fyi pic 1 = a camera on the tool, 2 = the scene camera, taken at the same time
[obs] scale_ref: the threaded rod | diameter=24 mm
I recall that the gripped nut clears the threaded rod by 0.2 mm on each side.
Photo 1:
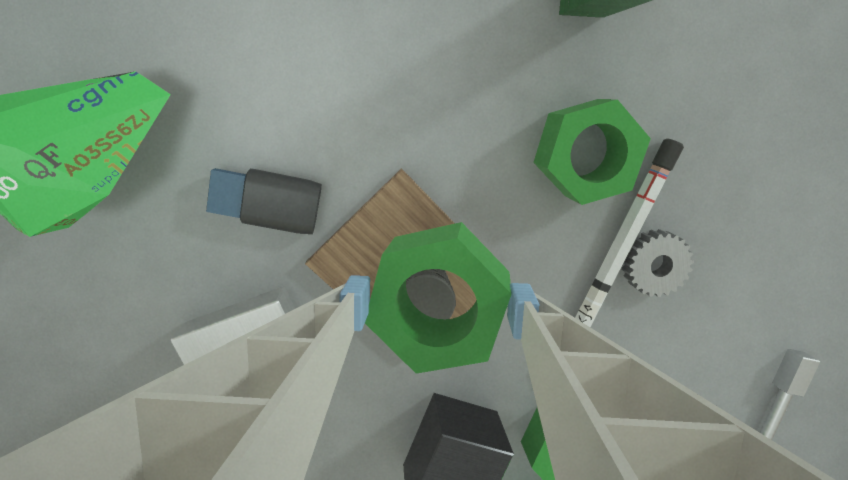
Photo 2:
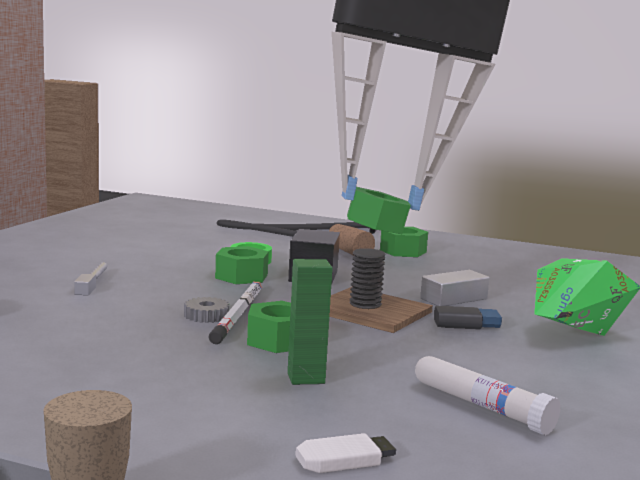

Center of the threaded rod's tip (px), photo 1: (425, 304)
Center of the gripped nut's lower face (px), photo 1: (442, 284)
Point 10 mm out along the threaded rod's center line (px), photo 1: (428, 314)
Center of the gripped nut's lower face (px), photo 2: (374, 224)
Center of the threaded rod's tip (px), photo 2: (369, 252)
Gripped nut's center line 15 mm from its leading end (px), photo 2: (380, 203)
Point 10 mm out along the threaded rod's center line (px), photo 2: (370, 238)
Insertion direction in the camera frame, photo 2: [-0.06, 0.97, 0.23]
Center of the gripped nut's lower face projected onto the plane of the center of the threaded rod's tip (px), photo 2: (371, 258)
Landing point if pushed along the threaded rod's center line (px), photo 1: (434, 262)
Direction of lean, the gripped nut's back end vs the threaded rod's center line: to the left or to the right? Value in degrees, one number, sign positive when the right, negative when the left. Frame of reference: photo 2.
12
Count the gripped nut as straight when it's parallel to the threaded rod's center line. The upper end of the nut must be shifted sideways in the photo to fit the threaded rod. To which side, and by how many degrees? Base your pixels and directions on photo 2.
Left, 12°
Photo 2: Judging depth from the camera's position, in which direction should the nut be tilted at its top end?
Toward the camera's position
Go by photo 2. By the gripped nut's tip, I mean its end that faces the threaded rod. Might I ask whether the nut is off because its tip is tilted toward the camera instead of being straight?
Yes
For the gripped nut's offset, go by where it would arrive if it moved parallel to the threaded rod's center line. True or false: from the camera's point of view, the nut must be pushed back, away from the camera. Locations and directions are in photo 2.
True
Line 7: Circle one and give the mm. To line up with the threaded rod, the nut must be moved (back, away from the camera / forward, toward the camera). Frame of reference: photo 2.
Back, away from the camera, 16.8 mm
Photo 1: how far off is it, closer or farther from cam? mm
closer, 15.2 mm
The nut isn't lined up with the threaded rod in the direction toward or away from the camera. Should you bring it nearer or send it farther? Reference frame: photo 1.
Farther
